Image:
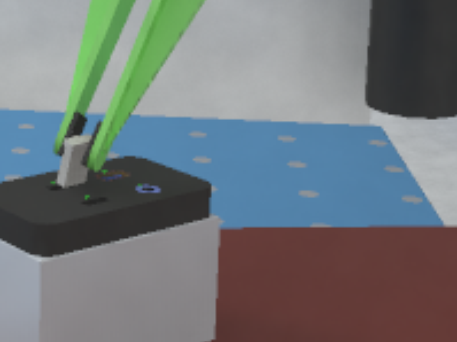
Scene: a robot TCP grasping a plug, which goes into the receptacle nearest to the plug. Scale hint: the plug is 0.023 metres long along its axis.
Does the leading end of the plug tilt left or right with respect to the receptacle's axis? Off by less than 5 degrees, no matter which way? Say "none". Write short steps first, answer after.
Leading end at [70, 182]
20 mm back along its center line: [79, 144]
If it were straight, that would be at [71, 140]
The difference has a component of 7.7 px right
At about 2.27 px/mm, that's 7.7 / 2.27 = 3.4 mm
Its rear end leans asin(3.4 / 20) = 10° that way, so its leading end points left
Final answer: Left

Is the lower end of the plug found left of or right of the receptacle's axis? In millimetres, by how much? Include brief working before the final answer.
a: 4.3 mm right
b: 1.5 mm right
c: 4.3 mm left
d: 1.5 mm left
Leading end at [70, 182], receptacle at [61, 186]
Gap along the axis ≈ 0.9 mm
Pushed straight in, it lands at [70, 184]
Its miss has a component of 9.6 px right
Scale that way ≈ 2.25 px/mm
Offset = 9.6 / 2.25 = 4.3 mm
Final answer: a

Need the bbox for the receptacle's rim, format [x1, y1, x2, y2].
[45, 182, 76, 191]

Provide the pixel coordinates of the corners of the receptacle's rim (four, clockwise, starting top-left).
[45, 187], [68, 182], [76, 185], [53, 191]
